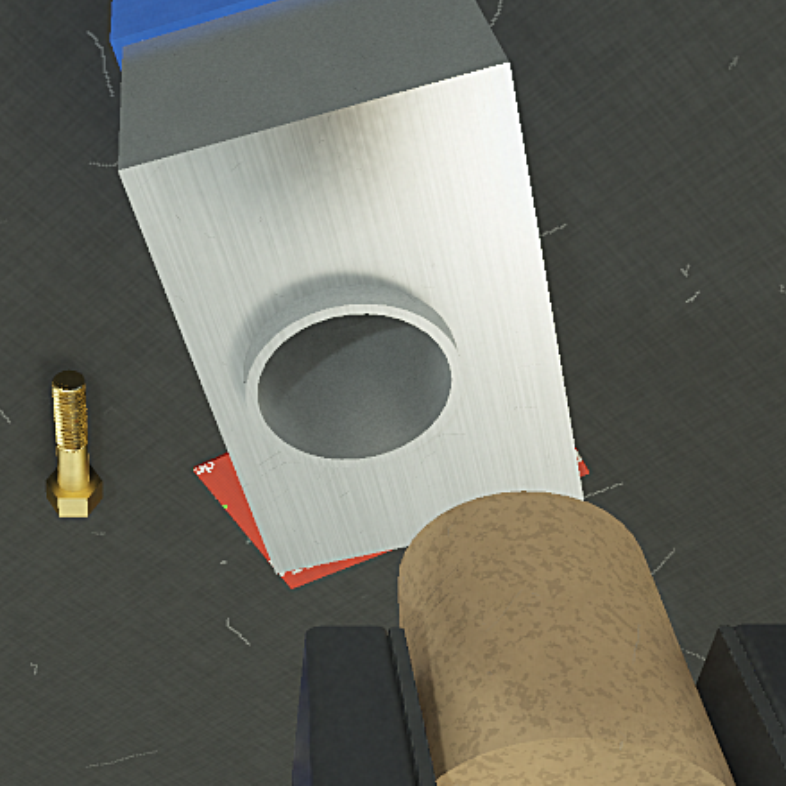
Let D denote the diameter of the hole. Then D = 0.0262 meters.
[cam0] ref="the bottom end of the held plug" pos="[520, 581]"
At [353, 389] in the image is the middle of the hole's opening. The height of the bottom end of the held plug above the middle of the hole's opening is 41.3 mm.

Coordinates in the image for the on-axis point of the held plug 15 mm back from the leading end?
[544, 703]
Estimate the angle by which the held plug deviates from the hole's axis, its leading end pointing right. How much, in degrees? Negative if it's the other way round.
5.0
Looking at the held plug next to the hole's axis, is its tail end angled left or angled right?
left
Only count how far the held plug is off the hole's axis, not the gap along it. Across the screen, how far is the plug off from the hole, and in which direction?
12.9 mm to the right
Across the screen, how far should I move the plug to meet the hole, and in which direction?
12.9 mm to the left
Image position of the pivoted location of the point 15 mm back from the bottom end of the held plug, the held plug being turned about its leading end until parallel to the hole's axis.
[561, 711]
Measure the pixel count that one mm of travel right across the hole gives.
7.5
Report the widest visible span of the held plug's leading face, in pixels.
247
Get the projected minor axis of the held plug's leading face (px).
171
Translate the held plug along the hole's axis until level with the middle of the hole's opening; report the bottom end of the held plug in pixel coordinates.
[440, 328]
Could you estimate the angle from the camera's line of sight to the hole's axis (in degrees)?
42.4
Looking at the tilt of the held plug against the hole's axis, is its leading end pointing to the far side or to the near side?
far side
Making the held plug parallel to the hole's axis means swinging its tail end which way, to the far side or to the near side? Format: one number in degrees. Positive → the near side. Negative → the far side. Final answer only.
-5.3
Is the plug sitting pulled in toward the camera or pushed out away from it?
Pulled in toward the camera, 7.1 mm.
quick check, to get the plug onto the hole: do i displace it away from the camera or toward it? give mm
away from the camera, 7.1 mm
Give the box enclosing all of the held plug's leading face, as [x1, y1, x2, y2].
[398, 491, 646, 662]
